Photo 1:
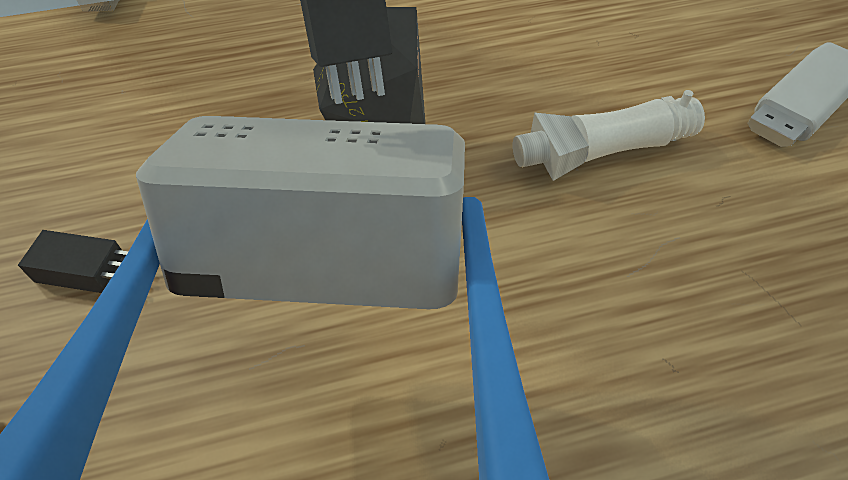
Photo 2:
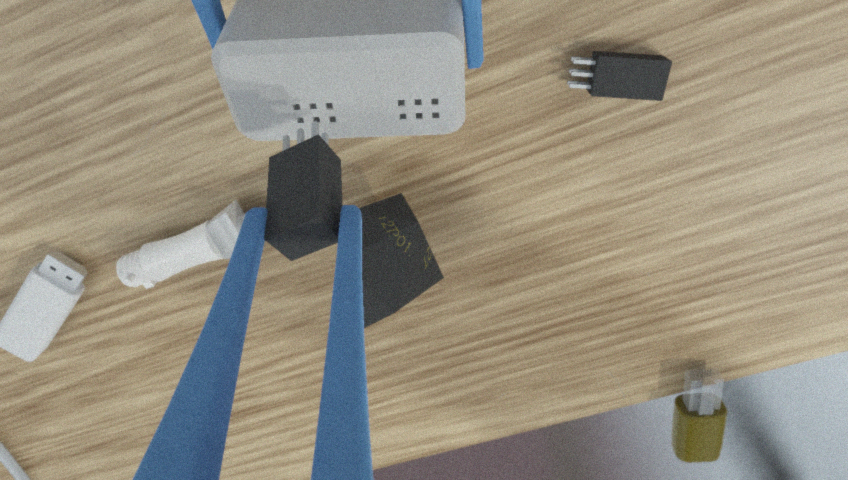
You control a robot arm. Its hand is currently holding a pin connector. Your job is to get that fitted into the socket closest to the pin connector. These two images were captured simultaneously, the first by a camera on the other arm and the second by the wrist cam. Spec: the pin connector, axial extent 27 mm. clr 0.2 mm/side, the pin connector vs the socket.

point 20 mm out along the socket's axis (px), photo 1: (347, 11)
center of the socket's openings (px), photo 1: (353, 135)
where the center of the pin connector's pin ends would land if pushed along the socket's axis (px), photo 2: (310, 115)
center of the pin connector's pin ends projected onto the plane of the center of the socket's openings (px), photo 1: (359, 135)
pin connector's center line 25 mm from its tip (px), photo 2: (304, 230)
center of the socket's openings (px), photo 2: (314, 113)
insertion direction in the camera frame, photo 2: [0.02, -0.76, 0.65]
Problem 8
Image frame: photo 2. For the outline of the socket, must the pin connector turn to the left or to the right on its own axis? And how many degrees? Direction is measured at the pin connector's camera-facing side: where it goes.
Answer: right, 22°
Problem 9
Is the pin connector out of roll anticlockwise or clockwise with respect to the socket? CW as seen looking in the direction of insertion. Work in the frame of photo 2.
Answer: anticlockwise
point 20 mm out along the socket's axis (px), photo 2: (299, 178)
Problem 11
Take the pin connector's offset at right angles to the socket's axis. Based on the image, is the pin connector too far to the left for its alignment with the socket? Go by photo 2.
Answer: Yes
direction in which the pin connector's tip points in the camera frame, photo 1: [0.11, 0.88, 0.47]
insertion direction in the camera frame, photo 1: [-0.01, 0.84, 0.54]
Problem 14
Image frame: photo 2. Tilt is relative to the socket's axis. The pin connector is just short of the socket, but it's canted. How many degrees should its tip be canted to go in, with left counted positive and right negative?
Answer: -8°
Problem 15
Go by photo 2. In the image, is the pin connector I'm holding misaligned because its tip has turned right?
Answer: No
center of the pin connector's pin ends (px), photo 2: (305, 135)
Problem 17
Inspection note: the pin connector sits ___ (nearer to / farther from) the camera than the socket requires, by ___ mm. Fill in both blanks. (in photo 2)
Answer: Farther from, 1 mm
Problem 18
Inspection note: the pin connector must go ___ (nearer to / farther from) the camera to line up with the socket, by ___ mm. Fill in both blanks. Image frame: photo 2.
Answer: Nearer to, 1 mm
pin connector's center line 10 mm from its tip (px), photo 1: (347, 32)
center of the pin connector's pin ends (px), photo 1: (357, 96)
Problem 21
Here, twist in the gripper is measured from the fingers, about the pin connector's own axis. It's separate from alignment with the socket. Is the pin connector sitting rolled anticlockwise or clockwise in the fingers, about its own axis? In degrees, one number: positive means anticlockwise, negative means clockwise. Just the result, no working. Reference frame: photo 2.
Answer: 26
